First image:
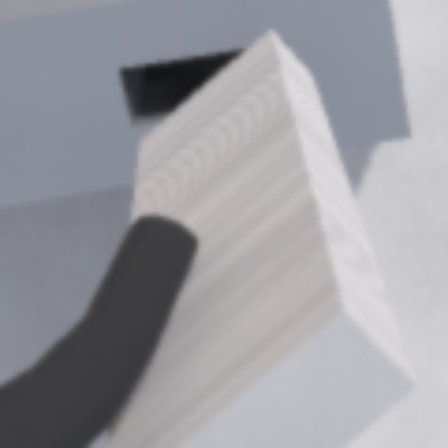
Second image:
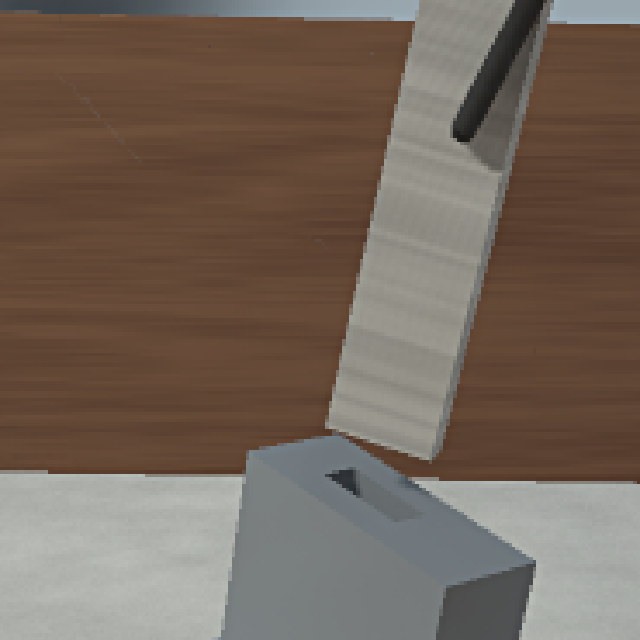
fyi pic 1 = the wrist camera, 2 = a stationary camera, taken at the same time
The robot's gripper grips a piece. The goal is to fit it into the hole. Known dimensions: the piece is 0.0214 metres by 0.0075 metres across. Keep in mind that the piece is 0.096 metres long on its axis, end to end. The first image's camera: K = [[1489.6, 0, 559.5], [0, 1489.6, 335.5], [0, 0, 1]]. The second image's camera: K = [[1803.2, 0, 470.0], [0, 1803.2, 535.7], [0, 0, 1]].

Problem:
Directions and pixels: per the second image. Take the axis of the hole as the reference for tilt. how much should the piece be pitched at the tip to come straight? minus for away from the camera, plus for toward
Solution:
-3°

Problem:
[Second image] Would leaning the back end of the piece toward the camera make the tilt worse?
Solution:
No

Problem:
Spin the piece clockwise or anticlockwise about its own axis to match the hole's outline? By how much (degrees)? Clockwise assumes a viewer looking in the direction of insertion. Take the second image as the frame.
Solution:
clockwise, 31 degrees

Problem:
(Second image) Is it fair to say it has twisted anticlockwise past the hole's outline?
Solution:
Yes

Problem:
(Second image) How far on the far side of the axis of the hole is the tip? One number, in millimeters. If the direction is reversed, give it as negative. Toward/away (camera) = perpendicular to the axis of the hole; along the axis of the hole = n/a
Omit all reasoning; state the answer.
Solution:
2.4

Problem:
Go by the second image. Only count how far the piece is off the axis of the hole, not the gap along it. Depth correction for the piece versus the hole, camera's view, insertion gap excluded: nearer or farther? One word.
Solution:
nearer

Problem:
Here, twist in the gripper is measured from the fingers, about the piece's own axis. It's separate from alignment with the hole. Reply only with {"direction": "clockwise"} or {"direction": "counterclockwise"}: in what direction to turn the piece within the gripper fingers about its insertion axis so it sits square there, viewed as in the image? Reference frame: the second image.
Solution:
{"direction": "counterclockwise"}

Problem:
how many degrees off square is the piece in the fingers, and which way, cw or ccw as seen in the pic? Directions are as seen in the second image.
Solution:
8° cw

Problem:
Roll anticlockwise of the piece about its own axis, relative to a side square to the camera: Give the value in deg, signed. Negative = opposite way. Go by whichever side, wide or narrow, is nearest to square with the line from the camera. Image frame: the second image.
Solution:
-13

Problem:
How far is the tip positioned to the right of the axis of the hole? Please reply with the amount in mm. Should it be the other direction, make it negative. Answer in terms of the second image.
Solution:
-0.2

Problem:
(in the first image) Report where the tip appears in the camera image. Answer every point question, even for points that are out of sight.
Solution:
(226,107)

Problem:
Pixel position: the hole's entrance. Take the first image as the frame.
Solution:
(209,84)

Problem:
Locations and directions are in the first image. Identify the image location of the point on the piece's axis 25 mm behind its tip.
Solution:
(231,162)

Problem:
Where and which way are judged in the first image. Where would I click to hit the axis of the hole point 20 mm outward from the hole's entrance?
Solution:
(208,110)

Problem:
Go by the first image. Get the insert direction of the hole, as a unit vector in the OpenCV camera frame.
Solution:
[-0.22, -0.31, 0.93]

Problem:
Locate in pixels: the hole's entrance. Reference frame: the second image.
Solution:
(374,494)

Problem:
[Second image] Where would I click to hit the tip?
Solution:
(383,438)

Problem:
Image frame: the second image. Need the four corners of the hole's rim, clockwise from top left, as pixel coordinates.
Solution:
(324,474), (354,468), (425,515), (395,522)

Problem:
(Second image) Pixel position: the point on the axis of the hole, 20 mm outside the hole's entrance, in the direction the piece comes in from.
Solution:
(391,400)

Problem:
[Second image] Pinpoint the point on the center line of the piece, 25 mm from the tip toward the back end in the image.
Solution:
(412,316)

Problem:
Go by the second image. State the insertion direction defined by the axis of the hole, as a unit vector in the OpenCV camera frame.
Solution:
[-0.18, 0.88, 0.44]

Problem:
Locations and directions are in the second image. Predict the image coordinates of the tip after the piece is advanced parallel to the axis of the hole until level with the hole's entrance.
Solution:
(374,489)

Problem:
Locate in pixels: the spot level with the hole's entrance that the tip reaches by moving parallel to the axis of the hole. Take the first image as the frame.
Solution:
(225,93)
